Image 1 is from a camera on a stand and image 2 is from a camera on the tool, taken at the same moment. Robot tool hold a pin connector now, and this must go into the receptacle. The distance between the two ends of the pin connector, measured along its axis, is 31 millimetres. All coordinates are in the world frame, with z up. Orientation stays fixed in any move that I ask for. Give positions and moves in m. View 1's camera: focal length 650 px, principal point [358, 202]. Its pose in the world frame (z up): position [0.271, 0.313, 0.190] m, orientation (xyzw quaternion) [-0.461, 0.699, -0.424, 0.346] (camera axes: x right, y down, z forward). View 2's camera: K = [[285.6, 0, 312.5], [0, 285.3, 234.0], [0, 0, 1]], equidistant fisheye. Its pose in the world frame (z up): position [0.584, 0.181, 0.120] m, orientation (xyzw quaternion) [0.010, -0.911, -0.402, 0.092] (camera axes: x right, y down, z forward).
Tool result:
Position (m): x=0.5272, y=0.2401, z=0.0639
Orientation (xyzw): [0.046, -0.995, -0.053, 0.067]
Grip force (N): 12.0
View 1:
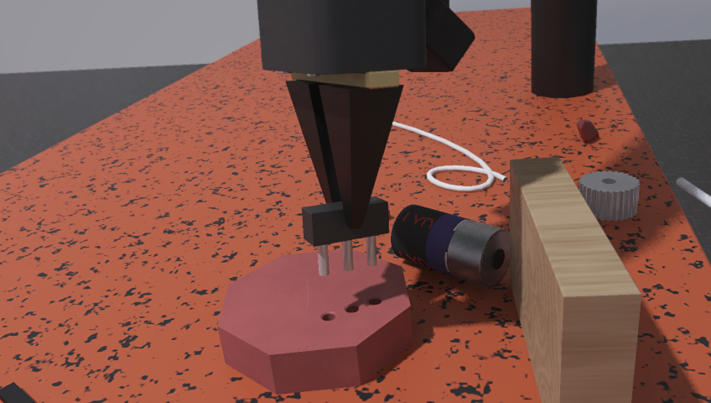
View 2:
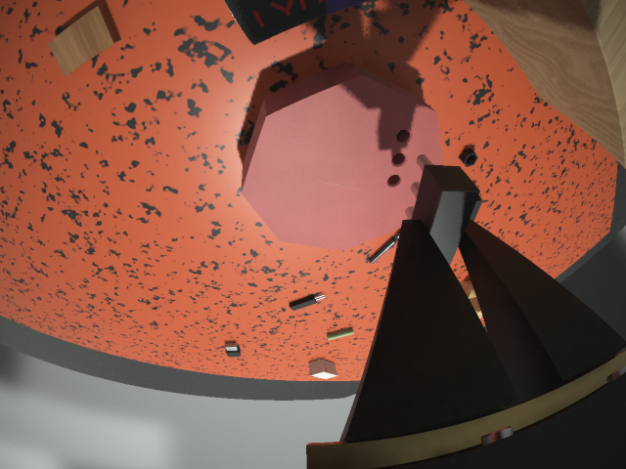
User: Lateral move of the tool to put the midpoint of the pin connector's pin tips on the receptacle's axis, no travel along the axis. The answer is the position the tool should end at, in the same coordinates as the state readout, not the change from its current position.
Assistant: x=0.5260, y=0.2408, z=0.0639
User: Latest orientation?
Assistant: [0.046, -0.995, -0.053, 0.067]
